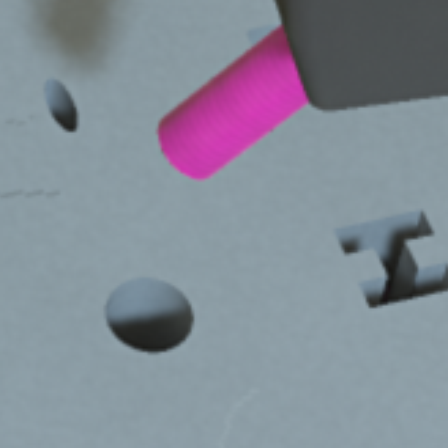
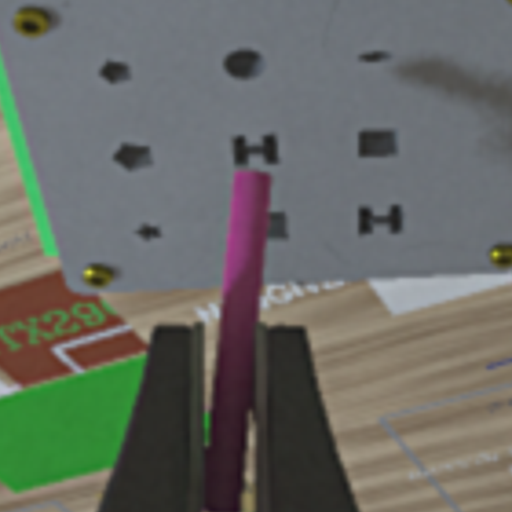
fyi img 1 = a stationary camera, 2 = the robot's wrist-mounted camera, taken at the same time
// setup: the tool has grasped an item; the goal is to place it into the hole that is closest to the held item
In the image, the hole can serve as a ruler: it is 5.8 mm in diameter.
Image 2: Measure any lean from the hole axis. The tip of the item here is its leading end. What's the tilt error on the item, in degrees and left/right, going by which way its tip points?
7° right
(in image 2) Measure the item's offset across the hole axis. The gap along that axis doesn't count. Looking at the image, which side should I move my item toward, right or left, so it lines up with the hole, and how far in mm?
Left, 1 mm
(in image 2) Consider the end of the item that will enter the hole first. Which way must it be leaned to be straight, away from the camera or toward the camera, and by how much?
Away from the camera, 31°
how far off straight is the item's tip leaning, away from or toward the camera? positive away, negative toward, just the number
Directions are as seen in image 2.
-31°
